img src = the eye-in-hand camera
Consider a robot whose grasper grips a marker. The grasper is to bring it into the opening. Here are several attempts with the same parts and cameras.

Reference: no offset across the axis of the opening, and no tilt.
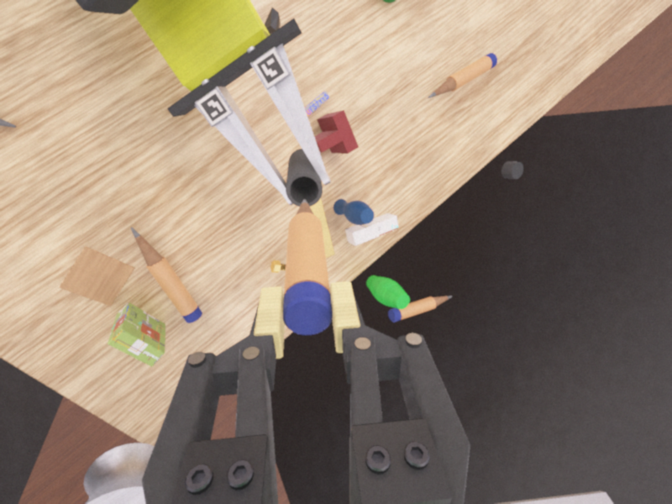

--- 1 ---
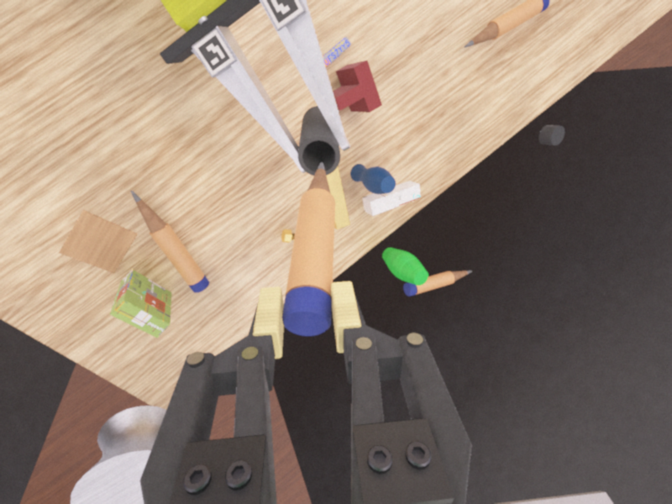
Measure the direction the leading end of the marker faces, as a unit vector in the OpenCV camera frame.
[0.02, -0.71, 0.70]

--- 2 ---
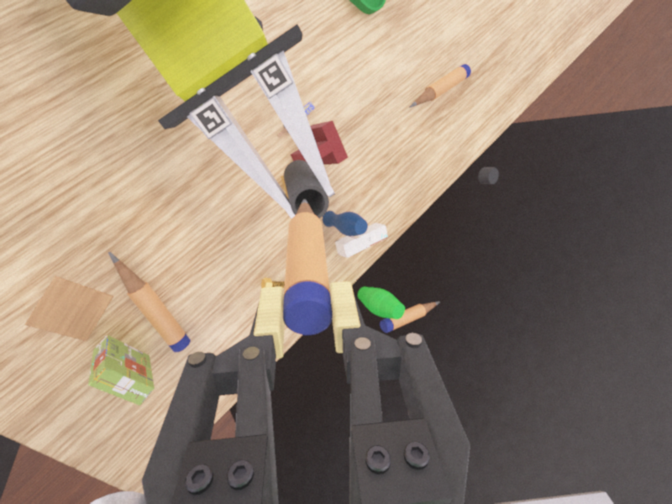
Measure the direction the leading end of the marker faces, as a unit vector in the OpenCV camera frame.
[-0.09, -0.51, 0.86]

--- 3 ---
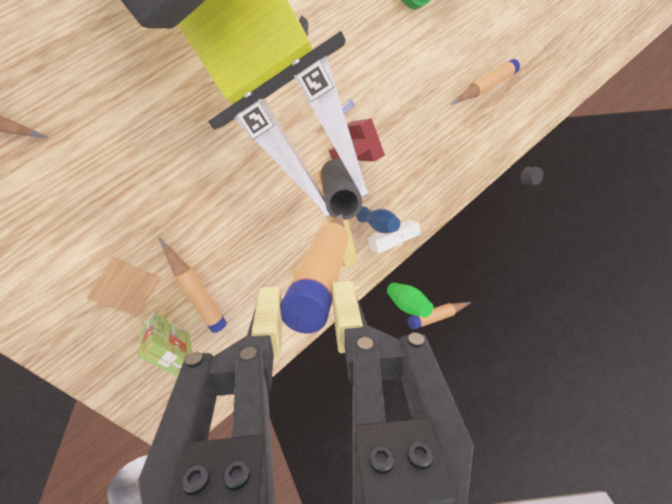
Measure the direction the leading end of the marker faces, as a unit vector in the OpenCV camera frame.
[0.14, -0.41, 0.90]

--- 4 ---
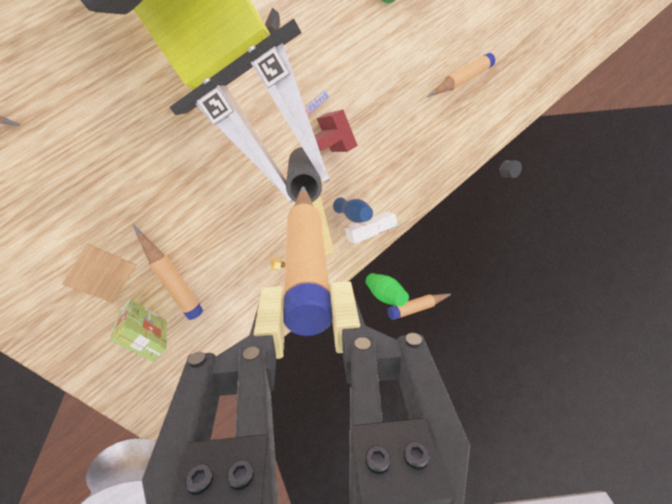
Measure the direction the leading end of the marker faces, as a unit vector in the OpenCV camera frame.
[-0.10, -0.58, 0.81]

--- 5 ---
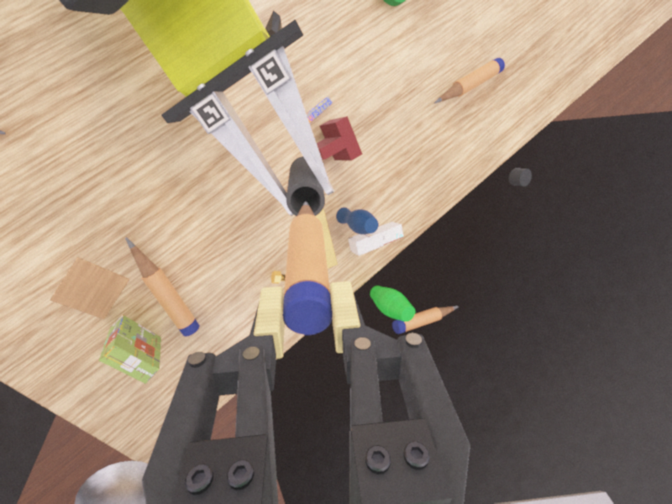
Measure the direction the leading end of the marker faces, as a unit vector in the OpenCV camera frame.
[-0.08, -0.49, 0.86]

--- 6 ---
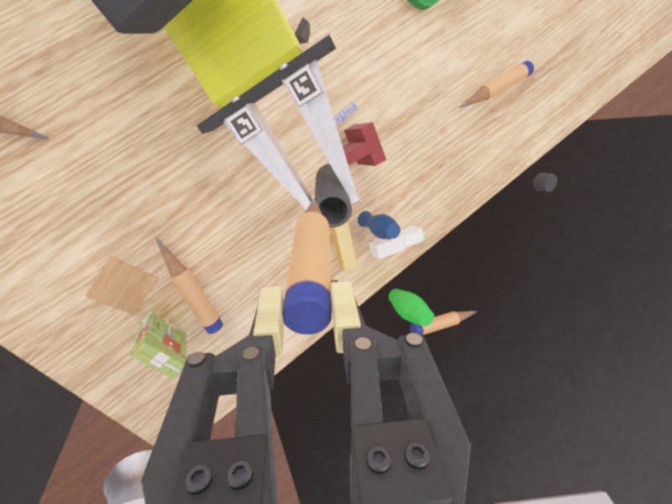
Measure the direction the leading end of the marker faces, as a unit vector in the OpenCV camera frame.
[-0.03, -0.51, 0.86]
